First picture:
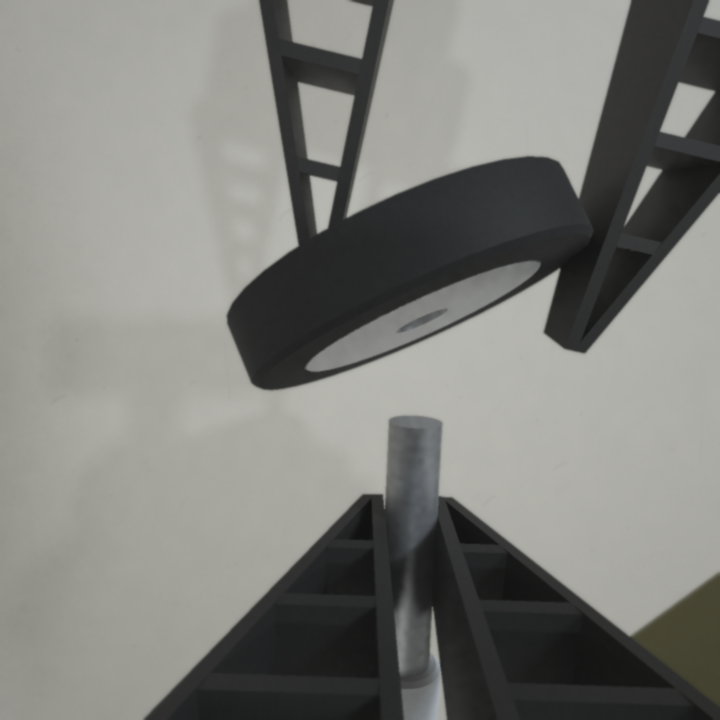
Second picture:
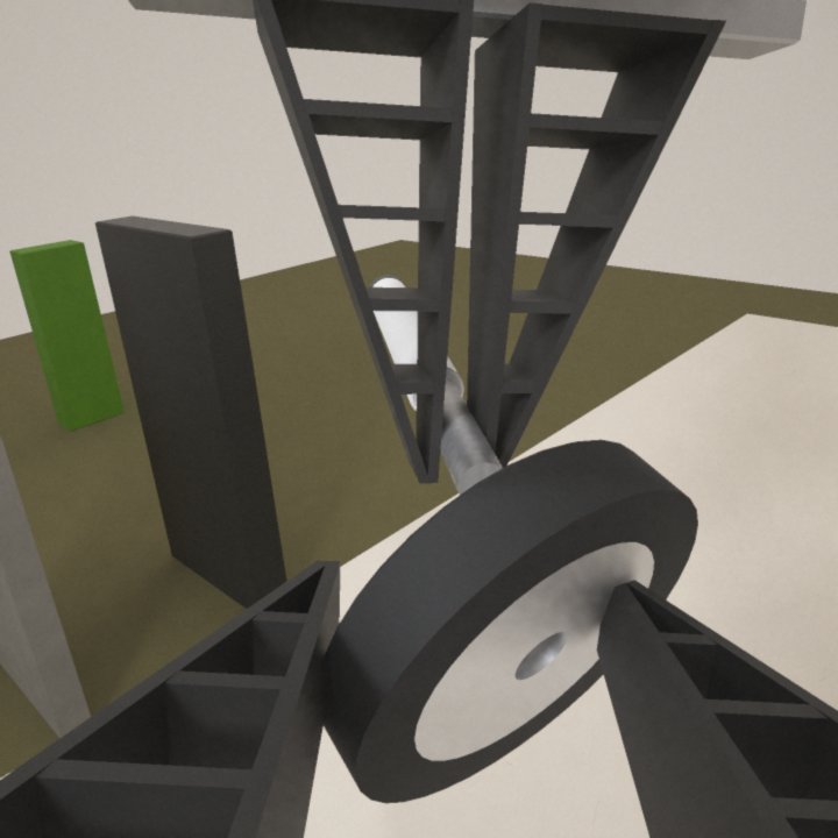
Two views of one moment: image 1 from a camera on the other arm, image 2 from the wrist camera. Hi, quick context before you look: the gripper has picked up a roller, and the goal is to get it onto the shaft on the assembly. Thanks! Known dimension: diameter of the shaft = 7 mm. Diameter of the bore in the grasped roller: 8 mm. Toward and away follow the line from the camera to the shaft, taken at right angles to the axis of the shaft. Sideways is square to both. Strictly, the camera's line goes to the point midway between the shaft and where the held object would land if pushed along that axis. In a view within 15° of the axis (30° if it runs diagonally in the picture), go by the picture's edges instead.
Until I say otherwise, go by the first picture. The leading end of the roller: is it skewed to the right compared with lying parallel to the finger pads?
Yes
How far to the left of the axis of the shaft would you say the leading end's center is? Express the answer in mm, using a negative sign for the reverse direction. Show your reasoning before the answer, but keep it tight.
Leading end at [422, 320], shaft at [415, 421]
Gap along the axis ≈ 12.4 mm
Pushed straight on, it lands at [417, 406]
Its miss has a component of 1.5 px to the right
Scale that way ≈ 7.33 px/mm
Offset = 1.5 / 7.33 = 0.2 mm
=> -0.2
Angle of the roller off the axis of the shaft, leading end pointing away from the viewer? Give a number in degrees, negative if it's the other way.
-13
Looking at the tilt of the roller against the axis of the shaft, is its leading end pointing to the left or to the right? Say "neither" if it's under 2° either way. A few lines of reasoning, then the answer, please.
Leading end at [422, 320]
10 mm back along its center line: [393, 257]
If it were straight, that would be at [425, 249]
The difference has a component of 31.8 px to the left
At about 7.09 px/mm, that's 31.8 / 7.09 = 4.5 mm
Its back end leans asin(4.5 / 10) = 27° that way, so its leading end points to the right
=> Right
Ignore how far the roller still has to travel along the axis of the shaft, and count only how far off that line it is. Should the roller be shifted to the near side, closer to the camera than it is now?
Yes
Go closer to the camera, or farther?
Closer.
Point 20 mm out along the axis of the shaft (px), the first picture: [423, 266]
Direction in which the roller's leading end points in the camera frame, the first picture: [0.39, 0.91, -0.12]
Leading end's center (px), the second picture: [491, 596]
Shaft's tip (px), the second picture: [483, 485]
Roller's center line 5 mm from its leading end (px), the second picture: [516, 626]
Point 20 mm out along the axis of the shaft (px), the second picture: [526, 572]
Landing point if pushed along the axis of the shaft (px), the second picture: [469, 542]
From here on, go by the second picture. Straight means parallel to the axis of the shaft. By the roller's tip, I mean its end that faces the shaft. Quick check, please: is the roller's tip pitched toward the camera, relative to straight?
Yes
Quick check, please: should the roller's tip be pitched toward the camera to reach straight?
No
